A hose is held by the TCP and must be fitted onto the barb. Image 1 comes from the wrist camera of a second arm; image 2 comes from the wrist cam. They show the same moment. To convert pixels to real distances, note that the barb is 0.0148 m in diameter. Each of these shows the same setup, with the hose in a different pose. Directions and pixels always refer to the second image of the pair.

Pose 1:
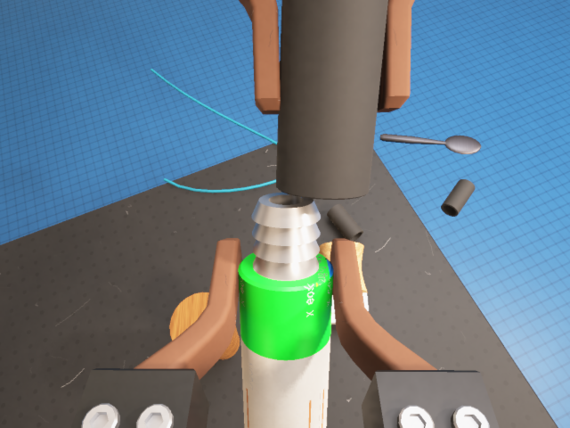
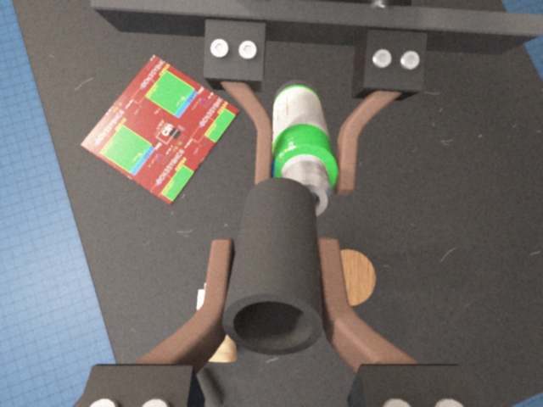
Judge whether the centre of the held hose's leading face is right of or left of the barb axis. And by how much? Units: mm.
7.5 mm left
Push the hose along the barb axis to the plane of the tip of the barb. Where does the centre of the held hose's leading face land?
(280, 201)
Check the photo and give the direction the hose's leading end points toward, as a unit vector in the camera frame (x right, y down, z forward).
[0.06, -0.59, 0.80]

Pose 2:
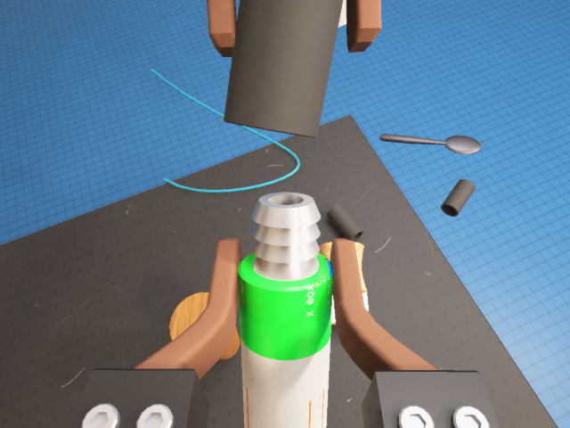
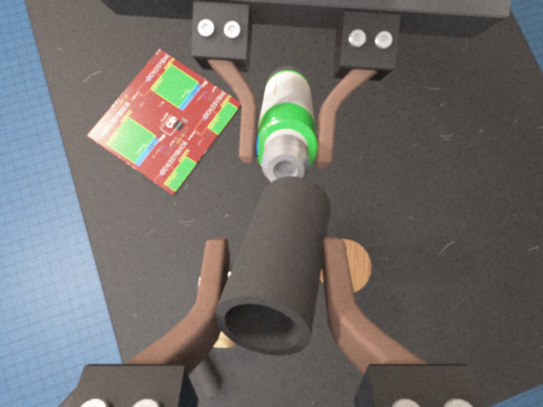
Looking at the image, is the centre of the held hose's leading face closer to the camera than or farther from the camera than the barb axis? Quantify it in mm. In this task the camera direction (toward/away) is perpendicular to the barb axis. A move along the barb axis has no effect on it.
2.8 mm farther
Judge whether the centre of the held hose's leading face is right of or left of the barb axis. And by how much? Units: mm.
3.1 mm right
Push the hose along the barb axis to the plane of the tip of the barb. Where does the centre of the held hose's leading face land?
(295, 179)
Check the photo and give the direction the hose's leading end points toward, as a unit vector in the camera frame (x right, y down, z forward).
[0.22, -0.62, 0.76]

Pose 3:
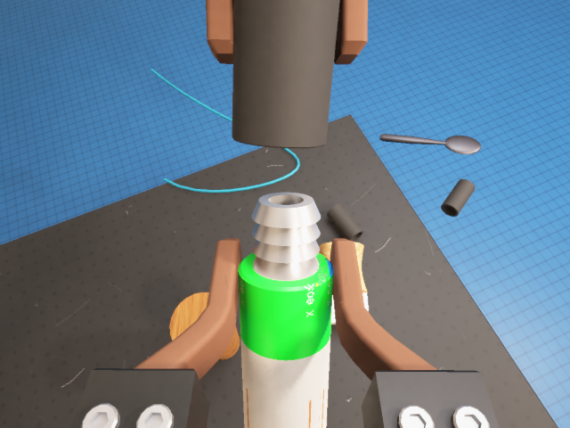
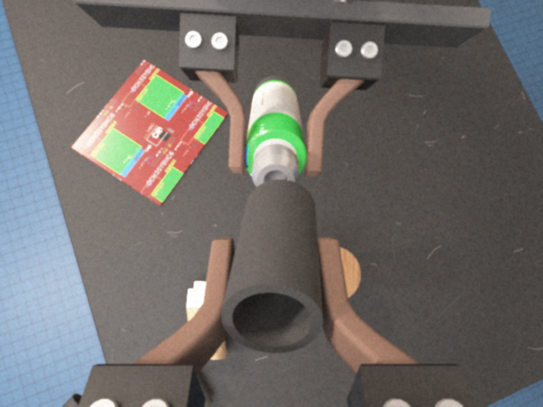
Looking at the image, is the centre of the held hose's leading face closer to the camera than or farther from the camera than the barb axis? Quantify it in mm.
2.4 mm farther
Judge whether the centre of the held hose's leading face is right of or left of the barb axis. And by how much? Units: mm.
1.3 mm right
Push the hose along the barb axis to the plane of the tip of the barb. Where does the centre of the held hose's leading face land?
(280, 187)
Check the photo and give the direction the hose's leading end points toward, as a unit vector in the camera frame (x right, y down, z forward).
[0.06, -0.53, 0.84]

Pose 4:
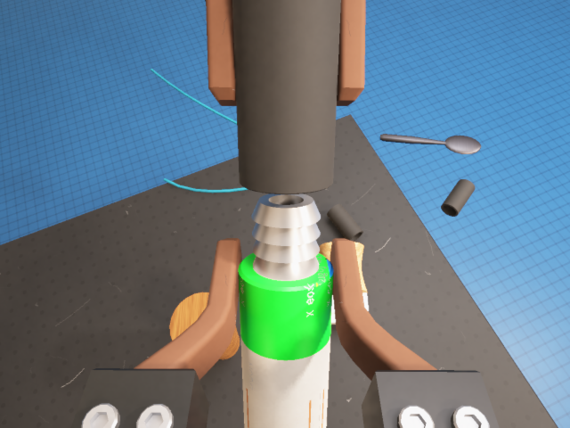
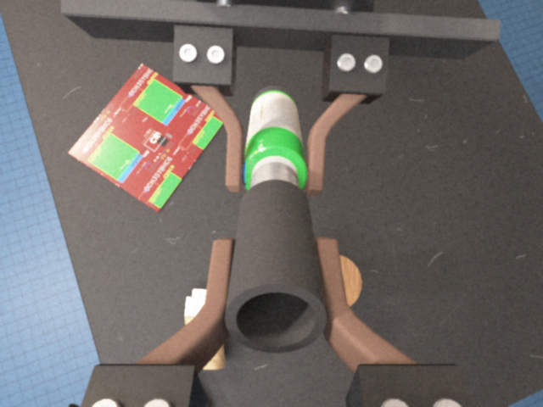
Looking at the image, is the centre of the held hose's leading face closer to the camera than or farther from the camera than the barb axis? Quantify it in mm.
0.1 mm farther
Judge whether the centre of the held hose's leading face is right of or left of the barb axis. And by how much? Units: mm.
0.0 mm
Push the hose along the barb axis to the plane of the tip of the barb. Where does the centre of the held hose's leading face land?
(274, 202)
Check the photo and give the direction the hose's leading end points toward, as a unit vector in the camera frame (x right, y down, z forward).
[0.00, -0.53, 0.85]

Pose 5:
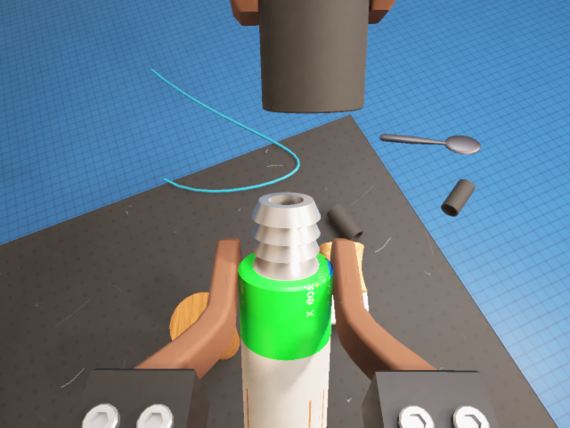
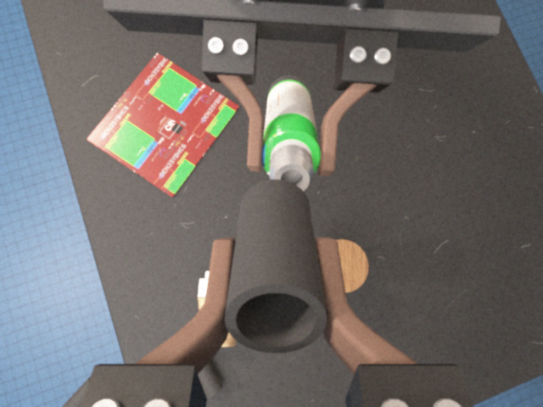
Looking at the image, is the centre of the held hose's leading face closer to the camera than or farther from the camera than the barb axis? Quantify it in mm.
1.4 mm closer
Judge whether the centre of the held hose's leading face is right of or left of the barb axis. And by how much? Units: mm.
4.9 mm left
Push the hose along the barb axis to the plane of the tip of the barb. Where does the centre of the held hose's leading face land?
(276, 176)
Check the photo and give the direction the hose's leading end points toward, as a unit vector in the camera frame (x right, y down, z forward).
[0.01, -0.53, 0.85]

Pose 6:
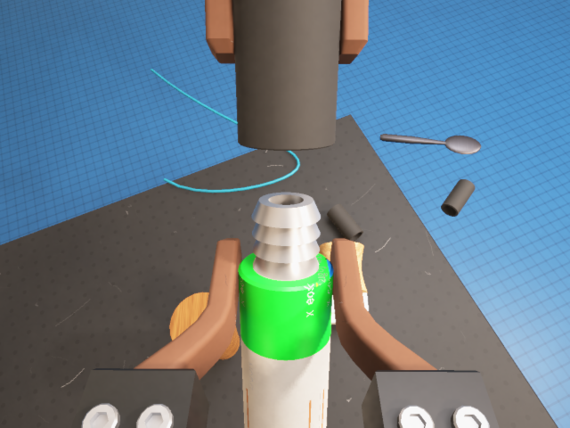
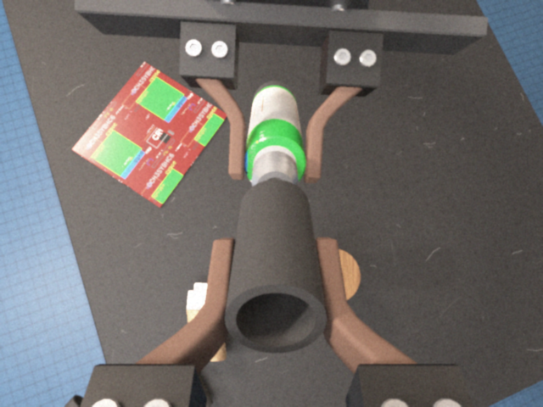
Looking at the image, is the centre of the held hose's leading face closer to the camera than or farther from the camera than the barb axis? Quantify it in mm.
0.0 mm
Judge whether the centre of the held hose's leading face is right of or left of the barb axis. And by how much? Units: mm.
0.0 mm
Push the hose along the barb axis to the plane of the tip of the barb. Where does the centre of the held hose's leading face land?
(275, 188)
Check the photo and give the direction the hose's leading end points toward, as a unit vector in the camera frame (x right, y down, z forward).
[0.01, -0.53, 0.85]
